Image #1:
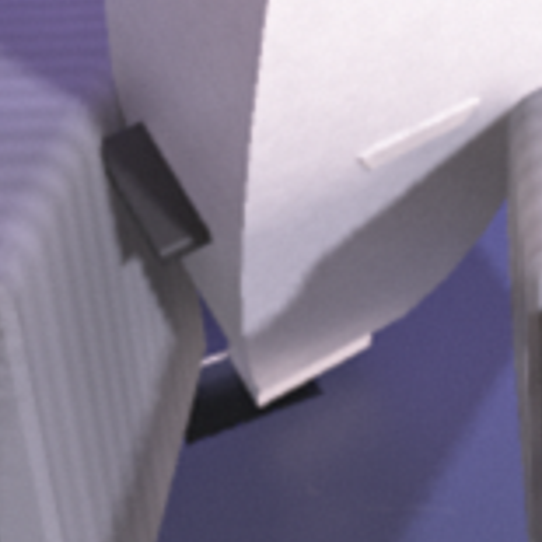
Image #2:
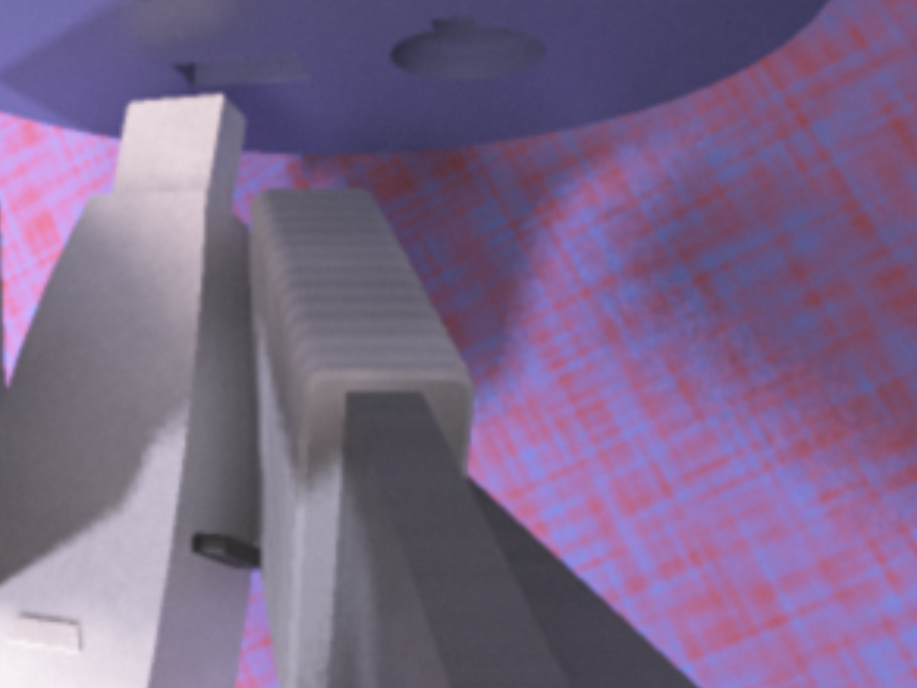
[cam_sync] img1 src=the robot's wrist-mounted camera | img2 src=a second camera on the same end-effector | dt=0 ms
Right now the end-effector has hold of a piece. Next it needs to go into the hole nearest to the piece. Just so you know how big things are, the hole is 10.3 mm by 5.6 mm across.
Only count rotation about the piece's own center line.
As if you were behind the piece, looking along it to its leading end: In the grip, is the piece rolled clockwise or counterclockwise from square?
counterclockwise

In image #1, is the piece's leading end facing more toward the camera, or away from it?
away
